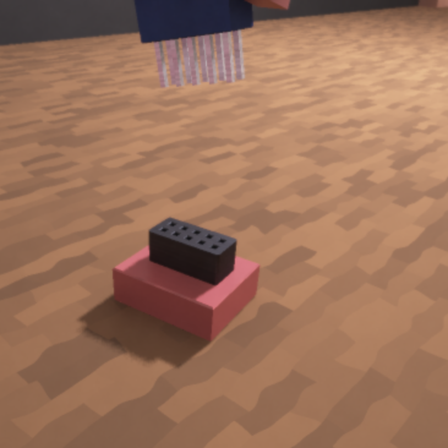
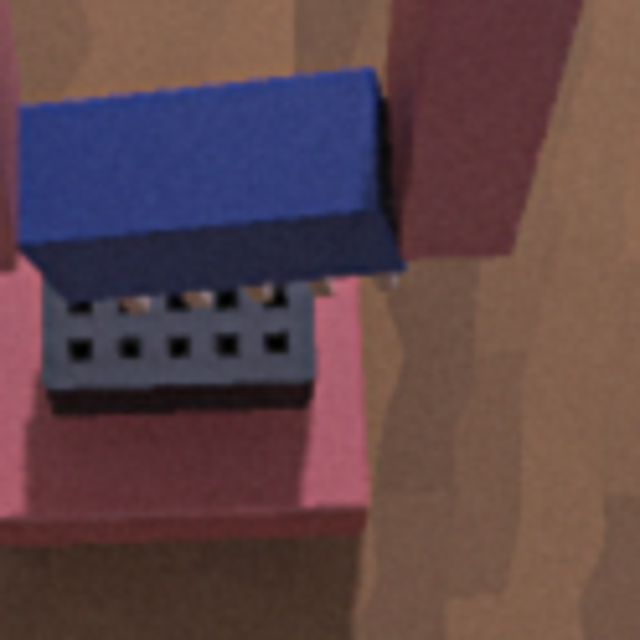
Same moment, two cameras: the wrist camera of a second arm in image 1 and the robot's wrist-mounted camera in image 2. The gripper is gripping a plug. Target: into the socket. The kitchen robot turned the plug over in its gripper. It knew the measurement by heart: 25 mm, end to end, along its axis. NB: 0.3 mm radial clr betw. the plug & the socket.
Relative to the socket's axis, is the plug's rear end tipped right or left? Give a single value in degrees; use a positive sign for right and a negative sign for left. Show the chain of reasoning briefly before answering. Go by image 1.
Leading end at (201, 83)
10 mm back along its center line: (196, 40)
If it were straight, that would be at (203, 40)
The difference has a component of 6.9 px left
At about 4.01 px/mm, that's 6.9 / 4.01 = 1.7 mm
Its rear end leans asin(1.7 / 10) = 10° that way, so its leading end points right
Answer: -10
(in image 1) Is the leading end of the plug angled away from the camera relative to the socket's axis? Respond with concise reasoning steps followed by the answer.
If it were straight, the plug would be seen about 78° from end-on
It's seen about 85° from end-on
Its rear end leans 85 - 78 = 7° away from the camera, so its leading end points towards the camera
Answer: no
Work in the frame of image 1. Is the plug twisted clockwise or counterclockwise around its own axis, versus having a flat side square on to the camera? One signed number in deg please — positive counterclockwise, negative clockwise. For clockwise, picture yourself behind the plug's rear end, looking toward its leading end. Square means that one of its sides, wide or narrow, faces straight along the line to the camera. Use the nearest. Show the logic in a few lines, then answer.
Across its leading end, its midline runs from (168, 85) to (238, 80)
Square to the camera, that would run from (160, 89) to (243, 77)
So it's rolled about 33° clockwise
Answer: -33
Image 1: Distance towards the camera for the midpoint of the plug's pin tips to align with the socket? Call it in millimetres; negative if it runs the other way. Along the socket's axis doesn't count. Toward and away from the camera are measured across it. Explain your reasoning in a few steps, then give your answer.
Image 1: leading end at (201, 83), socket at (192, 234)
Image 2: leading end at (261, 263), socket at (178, 323)
Let g be the gap along the axis, d the offset away from image 1's camera, and s the offset to the right in image 1
s ≈ 1.0 mm
In image 1 it looks 39.3 mm out along the axis: 0.88 g + 0.47 d = 39.3
In image 2 it looks 4.4 mm out along the axis: 0.29 g + 0.84 d + 0.46 s = 4.4
Solving: g = 51.7 mm, d = -13.2 mm
Answer: -13.2
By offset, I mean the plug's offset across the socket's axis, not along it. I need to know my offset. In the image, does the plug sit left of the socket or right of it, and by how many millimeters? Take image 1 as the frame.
Right of it, 1.0 mm
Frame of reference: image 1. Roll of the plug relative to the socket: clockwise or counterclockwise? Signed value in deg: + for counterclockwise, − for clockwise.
0
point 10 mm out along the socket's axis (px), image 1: (193, 208)
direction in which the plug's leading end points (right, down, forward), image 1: [0.13, 0.87, 0.47]
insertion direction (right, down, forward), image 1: [-0.04, 0.82, 0.57]
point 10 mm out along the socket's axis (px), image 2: (176, 295)
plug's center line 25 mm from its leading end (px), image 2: (194, 158)
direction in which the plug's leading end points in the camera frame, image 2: [0.20, 0.31, 0.93]
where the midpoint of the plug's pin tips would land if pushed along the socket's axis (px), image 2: (255, 419)
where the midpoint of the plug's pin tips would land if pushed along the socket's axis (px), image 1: (194, 254)
